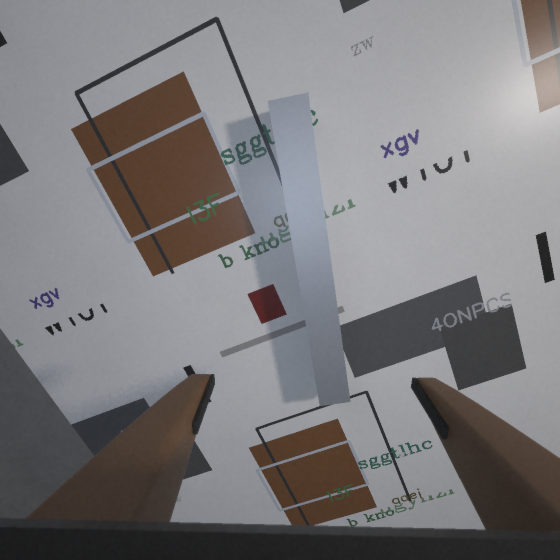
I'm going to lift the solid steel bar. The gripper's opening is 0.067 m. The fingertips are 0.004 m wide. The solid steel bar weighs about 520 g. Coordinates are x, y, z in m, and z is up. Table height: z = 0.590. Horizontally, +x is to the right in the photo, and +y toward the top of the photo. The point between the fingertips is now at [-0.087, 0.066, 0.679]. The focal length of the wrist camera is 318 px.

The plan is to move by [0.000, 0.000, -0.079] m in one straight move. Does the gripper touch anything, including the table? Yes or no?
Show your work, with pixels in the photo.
Path of the gripper's tip: [312, 380] to [301, 299]
Height above the table: 0.089 m to 0.010 m
Nothing is in the way.
Answer: No

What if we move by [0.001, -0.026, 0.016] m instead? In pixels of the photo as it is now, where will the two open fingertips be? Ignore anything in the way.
[213, 478] and [423, 483]

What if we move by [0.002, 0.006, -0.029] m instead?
[232, 326] and [390, 328]
